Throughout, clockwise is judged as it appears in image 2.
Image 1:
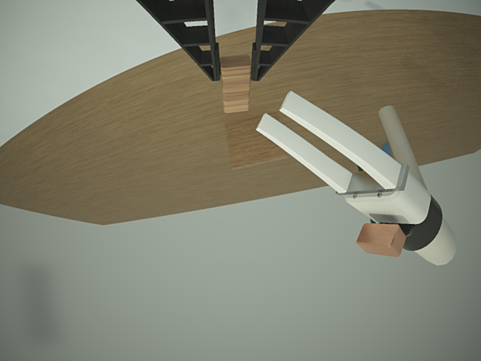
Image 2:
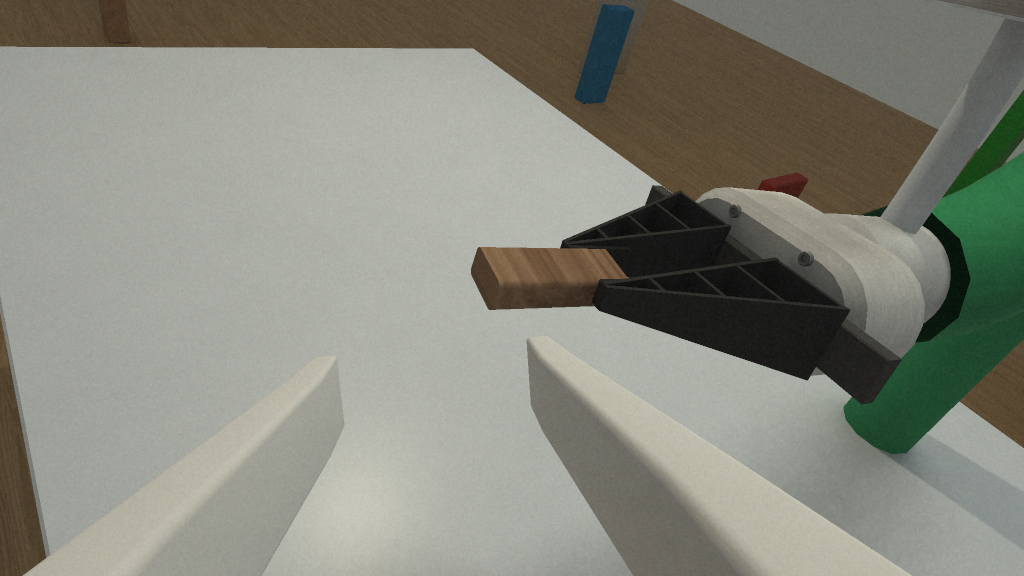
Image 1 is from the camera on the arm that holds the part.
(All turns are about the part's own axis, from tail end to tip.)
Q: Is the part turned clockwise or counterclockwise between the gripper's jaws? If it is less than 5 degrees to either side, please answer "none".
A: clockwise
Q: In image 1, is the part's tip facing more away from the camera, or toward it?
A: away
